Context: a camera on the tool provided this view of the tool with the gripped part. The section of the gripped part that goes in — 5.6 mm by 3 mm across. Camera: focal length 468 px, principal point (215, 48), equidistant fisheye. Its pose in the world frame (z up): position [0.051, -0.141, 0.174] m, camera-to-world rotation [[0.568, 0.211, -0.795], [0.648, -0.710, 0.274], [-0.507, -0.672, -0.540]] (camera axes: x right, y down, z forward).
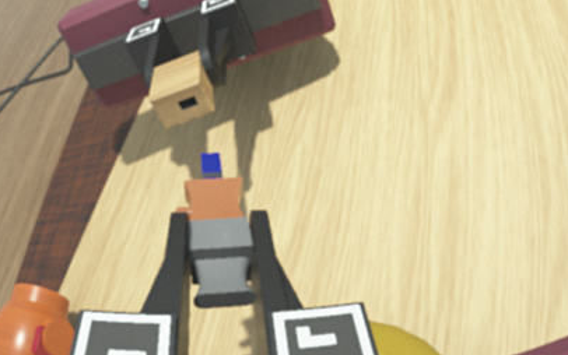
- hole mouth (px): (188, 103)
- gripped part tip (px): (210, 156)
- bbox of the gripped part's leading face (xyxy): [200, 152, 220, 161]
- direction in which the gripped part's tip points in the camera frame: [-0.06, -0.38, 0.92]
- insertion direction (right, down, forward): [-0.04, -0.39, 0.92]
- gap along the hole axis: 28.2 mm
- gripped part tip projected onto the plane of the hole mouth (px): (208, 109)
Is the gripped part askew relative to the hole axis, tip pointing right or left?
left
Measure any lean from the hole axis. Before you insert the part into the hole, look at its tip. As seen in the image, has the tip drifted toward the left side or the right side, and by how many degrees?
The left side, 1.6 degrees
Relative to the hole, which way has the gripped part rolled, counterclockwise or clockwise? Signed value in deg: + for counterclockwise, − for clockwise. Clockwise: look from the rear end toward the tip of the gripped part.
-20.7
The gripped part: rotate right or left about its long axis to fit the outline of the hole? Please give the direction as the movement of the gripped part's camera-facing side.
left
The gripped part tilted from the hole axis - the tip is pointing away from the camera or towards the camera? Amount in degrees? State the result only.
away, 0.5°
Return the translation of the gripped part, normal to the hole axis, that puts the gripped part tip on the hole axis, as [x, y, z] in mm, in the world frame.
[-3.5, -3.3, 5.7]
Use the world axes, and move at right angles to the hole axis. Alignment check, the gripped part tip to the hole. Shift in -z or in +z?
+z
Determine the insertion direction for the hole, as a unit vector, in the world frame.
[-0.83, 0.51, -0.21]
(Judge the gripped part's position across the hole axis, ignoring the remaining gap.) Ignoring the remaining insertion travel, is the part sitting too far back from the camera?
Yes.
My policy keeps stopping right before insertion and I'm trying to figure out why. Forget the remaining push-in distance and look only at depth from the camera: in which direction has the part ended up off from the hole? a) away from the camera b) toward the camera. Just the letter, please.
a
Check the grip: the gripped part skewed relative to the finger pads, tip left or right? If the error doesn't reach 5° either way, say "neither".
neither
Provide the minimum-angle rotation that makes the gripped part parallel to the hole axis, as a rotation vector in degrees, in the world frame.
[0, -1, -2]
